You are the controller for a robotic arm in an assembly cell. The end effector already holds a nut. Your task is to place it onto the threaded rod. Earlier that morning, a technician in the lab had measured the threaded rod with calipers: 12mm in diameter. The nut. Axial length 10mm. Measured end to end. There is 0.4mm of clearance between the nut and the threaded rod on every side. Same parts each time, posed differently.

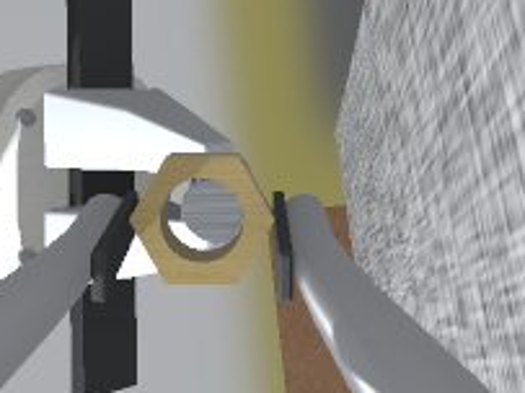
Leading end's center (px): (205, 211)
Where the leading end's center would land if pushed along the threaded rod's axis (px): (210, 198)

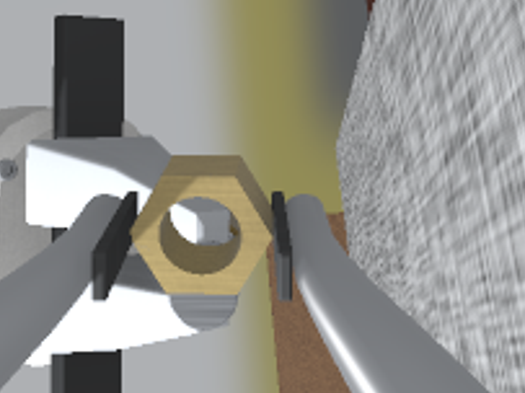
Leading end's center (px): (208, 210)
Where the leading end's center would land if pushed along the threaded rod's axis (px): (209, 207)

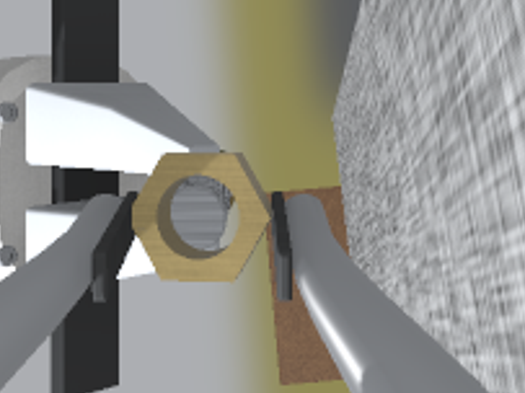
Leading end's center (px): (208, 211)
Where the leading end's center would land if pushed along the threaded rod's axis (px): (211, 201)

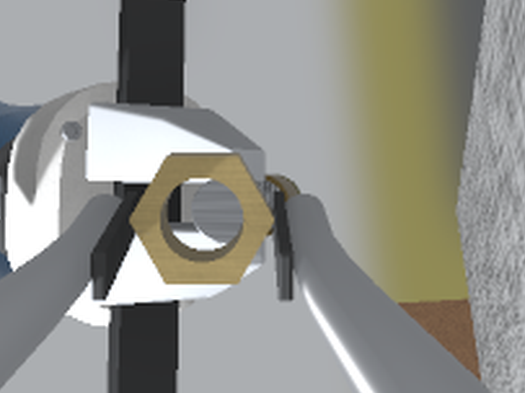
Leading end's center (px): (205, 211)
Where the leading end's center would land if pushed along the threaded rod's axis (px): (214, 209)

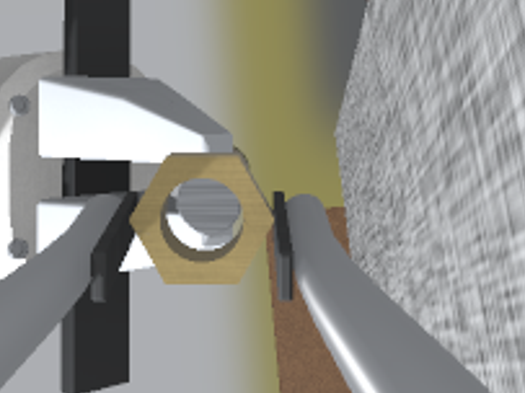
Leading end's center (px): (205, 211)
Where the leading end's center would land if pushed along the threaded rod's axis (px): (209, 202)

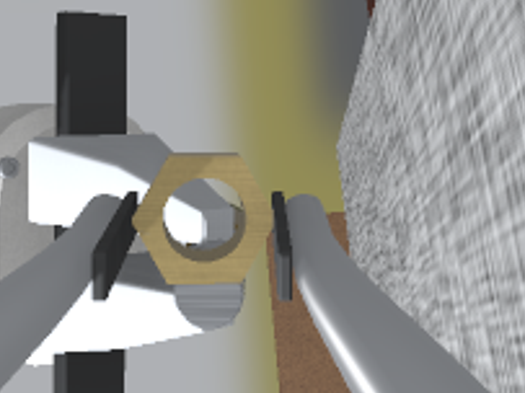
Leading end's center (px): (202, 211)
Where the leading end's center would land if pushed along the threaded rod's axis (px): (203, 210)

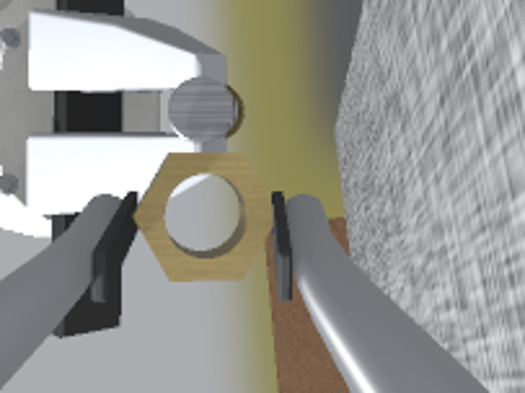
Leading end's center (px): (201, 211)
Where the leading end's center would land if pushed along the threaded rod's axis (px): (203, 206)
